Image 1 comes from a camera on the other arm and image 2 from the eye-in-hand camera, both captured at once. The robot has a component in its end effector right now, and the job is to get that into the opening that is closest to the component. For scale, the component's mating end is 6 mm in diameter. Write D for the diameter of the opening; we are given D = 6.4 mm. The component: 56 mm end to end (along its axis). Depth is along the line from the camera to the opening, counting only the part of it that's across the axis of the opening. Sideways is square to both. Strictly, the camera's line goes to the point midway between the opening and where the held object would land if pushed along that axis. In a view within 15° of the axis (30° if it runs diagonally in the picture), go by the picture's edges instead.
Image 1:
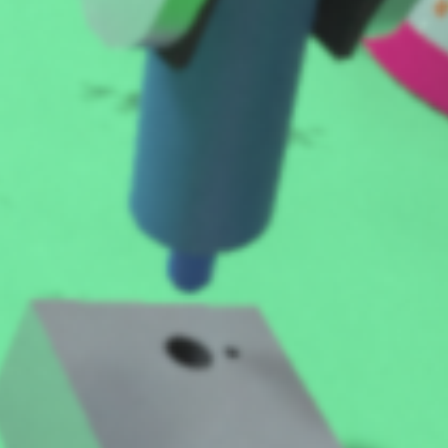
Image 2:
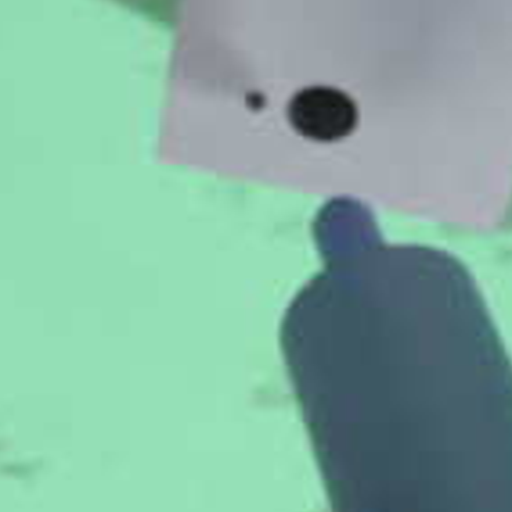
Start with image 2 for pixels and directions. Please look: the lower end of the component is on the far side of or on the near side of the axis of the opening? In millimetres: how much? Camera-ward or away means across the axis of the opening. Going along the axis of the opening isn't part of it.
3 mm to the far side

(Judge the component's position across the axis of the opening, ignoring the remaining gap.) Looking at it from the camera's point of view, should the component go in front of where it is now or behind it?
front

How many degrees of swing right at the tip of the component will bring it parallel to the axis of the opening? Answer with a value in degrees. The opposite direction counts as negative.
19

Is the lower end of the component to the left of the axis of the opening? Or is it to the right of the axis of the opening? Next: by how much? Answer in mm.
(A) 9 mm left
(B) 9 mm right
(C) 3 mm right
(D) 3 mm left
C

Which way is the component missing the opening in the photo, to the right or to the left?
It's missing it to the right.

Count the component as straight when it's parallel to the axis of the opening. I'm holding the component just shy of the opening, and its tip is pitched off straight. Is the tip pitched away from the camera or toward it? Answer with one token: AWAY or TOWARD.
AWAY

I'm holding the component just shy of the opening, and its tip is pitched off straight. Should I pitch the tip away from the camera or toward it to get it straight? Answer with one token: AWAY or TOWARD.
TOWARD
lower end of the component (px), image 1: (188, 281)
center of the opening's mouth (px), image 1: (188, 352)
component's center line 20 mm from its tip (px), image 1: (205, 170)
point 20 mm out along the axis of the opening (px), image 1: (248, 234)
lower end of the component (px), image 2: (338, 214)
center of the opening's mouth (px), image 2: (322, 114)
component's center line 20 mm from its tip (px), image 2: (399, 371)
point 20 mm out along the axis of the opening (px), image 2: (299, 264)
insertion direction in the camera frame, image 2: [0.08, -0.72, 0.69]
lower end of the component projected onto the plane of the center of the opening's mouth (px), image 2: (348, 143)
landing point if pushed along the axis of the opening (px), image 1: (160, 338)

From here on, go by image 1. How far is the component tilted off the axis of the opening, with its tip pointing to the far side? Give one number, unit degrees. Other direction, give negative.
16

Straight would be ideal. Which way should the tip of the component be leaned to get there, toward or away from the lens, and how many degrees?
Toward the lens, 16°
